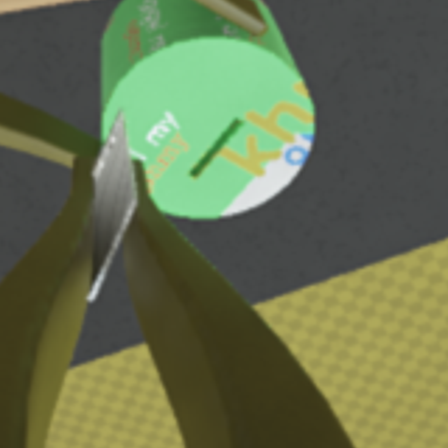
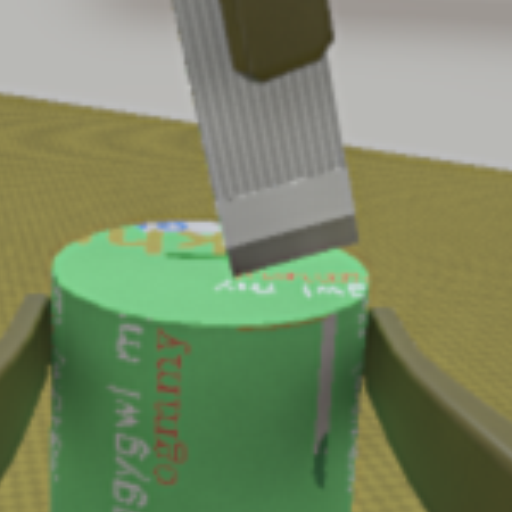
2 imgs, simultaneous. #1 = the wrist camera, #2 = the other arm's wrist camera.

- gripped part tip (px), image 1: (106, 142)
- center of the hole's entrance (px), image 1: (215, 149)
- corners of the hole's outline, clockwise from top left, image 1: (236, 118), (243, 122), (195, 178), (187, 174)
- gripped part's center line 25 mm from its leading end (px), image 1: (109, 185)
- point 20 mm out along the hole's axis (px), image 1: (228, 207)
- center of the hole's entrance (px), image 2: (225, 257)
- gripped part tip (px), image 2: (295, 258)
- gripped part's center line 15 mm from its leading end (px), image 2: (273, 144)
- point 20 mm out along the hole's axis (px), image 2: (232, 122)
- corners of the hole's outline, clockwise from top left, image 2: (167, 253), (284, 257), (285, 262), (166, 257)
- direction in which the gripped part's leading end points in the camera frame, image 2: [0.21, 0.92, 0.33]
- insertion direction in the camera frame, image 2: [-0.04, 0.98, 0.19]
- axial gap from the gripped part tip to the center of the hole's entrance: 7.6 mm
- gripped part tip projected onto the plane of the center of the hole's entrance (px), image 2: (291, 318)
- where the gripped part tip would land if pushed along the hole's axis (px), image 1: (106, 123)

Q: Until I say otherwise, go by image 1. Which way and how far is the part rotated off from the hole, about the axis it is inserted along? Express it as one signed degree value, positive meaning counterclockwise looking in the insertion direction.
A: +10.3°

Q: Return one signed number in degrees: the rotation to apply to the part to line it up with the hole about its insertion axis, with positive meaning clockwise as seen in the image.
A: 10.3

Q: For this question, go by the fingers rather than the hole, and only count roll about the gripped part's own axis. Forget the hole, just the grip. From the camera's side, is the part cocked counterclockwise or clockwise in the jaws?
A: clockwise

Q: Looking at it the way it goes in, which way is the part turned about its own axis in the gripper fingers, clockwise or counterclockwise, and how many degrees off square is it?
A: 21.3° clockwise

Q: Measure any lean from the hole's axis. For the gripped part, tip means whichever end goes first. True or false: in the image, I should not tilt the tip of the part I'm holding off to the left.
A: True

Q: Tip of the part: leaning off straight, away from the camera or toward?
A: Away

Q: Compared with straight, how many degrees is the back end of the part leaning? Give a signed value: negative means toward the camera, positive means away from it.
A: -16.1°

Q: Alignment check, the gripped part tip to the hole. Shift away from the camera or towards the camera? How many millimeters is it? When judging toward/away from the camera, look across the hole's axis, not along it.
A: 9.5 mm away

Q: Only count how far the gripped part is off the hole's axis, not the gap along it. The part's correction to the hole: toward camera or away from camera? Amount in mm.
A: Away from camera, 9.5 mm.
